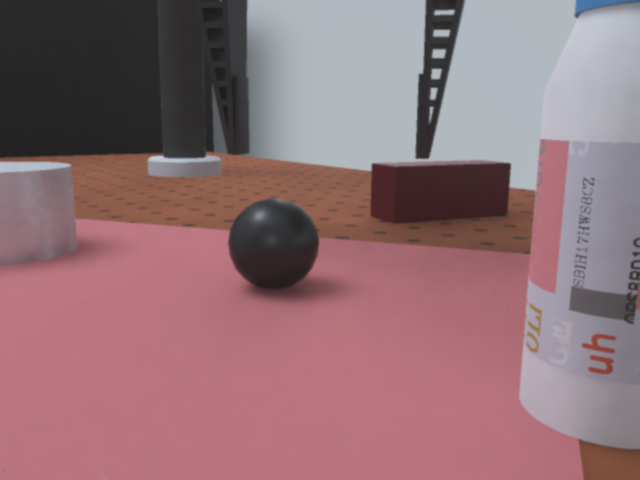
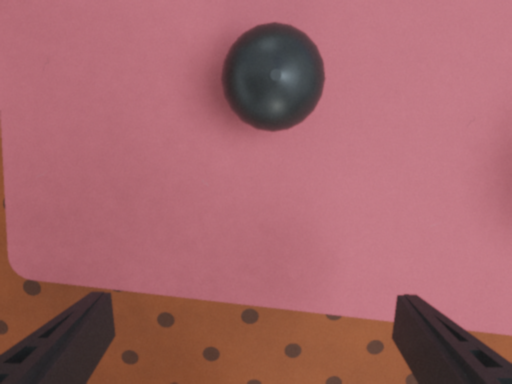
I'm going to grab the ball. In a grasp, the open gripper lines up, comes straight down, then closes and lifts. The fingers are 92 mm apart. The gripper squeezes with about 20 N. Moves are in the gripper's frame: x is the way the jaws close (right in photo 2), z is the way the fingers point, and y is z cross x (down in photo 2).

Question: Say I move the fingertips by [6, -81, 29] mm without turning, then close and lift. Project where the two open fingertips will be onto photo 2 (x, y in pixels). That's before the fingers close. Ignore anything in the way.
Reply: [143, 61] and [403, 64]

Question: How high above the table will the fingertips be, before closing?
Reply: 21 mm

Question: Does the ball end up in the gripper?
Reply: Yes.

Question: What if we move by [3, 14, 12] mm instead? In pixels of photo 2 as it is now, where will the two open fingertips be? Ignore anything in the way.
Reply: [137, 327] and [385, 330]

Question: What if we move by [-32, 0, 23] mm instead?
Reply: [56, 278] and [289, 280]
